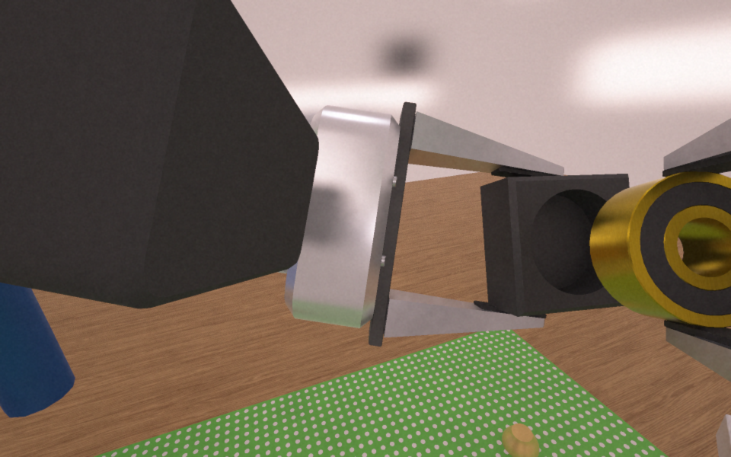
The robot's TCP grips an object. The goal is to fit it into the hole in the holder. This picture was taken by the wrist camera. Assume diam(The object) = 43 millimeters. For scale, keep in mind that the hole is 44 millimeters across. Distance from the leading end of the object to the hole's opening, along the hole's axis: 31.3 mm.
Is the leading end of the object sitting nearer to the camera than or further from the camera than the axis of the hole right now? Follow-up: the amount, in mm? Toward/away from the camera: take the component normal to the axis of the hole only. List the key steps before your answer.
Leading end at [657, 249], hole at [578, 241]
Gap along the axis ≈ 31.3 mm
Pushed straight in, it lands at [580, 247]
Its miss has a component of 1.3 px further from the camera
Scale that way ≈ 2.15 px/mm
Offset = 1.3 / 2.15 = 0.6 mm
=> further, 0.6 mm

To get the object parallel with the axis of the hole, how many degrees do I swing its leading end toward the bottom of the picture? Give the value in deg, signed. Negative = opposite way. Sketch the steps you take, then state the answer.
Leading end at [657, 249]
10 mm back along its center line: [687, 248]
If it were straight, that would be at [692, 250]
The difference has a component of 2.5 px toward the top of the picture
At about 3.46 px/mm, that's 2.5 / 3.46 = 0.7 mm
Its tail end leans asin(0.7 / 10) = 4° that way, so its leading end points toward the bottom of the picture
=> -4

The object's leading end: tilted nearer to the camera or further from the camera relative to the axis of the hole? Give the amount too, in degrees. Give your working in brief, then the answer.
If it were straight, the object would be seen about 50° from end-on
It's seen about 41° from end-on
Its tail end leans 50 - 41 = 9° nearer to the camera, so its leading end points further from the camera
=> further, 9°
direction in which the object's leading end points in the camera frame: [0.01, 0.12, 0.99]
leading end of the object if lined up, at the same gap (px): [655, 242]
